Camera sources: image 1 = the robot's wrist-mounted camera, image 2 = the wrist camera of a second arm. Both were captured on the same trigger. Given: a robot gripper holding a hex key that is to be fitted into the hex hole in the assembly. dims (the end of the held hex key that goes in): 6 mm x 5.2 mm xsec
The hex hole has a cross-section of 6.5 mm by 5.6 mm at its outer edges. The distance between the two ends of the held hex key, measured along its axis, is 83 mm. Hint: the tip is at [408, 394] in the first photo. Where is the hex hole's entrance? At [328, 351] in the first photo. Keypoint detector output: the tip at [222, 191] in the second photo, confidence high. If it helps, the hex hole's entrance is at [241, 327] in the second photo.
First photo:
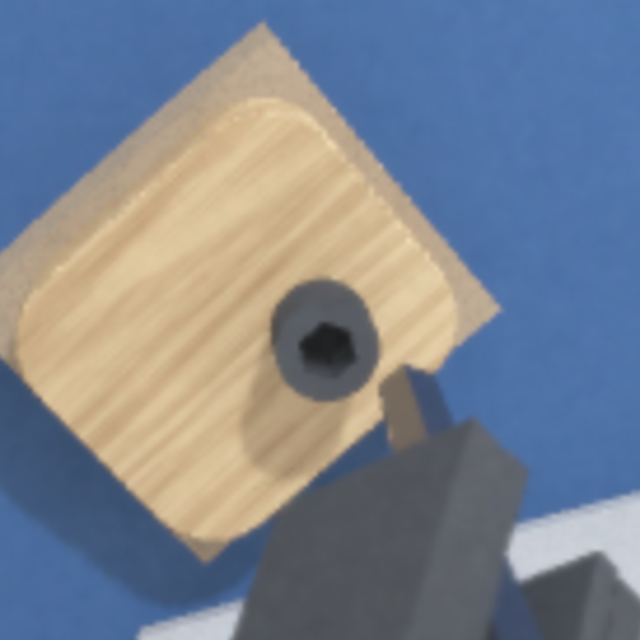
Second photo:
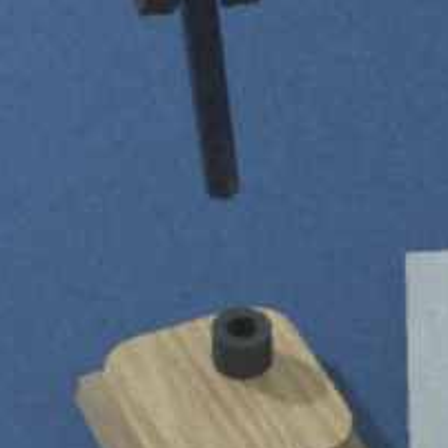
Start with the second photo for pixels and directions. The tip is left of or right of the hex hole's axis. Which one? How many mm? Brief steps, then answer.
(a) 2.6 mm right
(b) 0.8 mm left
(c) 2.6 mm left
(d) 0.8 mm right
Tip at [222, 191], hex hole at [241, 327]
Gap along the axis ≈ 27.0 mm
Pushed straight in, it lands at [226, 306]
Its miss has a component of 14.6 px left
Scale that way ≈ 5.58 px/mm
Offset = 14.6 / 5.58 = 2.6 mm
Answer: c
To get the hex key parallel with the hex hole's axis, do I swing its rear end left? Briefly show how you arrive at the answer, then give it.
Tip at [222, 191]
30 mm back along its center line: [203, 46]
If it were straight, that would be at [218, 43]
The difference has a component of 14.4 px left
At about 6.44 px/mm, that's 14.4 / 6.44 = 2.2 mm
Its rear end leans asin(2.2 / 30) = 4° that way, so its tip points right
Answer: No
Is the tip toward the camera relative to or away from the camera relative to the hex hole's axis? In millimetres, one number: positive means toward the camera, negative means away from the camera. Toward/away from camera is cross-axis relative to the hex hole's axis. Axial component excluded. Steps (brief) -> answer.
The second photo: tip at [222, 191], hex hole at [241, 327]
The first photo: tip at [408, 394], hex hole at [328, 351]
Let g be the gap along the axis, d the offset away from the second photo's camera, and s the offset to the right in the second photo
s ≈ -2.6 mm
In the second photo it looks 23.5 mm out along the axis: 0.73 g + 0.68 d = 23.5
In the first photo it looks 5.6 mm across the axis (right is positive): 1.0 d + 0.02 s = 5.6
Solving: g = 26.9 mm, d = 5.7 mm
Answer: -5.7
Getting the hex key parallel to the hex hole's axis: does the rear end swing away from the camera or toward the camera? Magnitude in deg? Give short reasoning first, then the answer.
Tip at [222, 191]
30 mm back along its center line: [203, 46]
If it were straight, that would be at [218, 43]
The difference has a component of 3.3 px toward the camera
At about 3.55 px/mm, that's 3.3 / 3.55 = 0.9 mm
Its rear end leans asin(0.9 / 30) = 2° that way, so its tip points away from the camera
Answer: 2° away
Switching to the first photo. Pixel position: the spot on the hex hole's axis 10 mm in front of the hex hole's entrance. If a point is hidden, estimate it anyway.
[338, 382]
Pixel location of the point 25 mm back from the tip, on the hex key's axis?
[437, 480]
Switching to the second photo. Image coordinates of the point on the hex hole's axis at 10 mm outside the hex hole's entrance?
[240, 286]
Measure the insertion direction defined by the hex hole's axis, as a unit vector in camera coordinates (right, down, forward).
[-0.14, 0.70, 0.70]
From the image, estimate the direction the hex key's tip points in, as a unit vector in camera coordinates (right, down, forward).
[-0.07, 0.67, 0.74]
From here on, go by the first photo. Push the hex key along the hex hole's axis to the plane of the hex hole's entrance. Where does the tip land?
[372, 309]
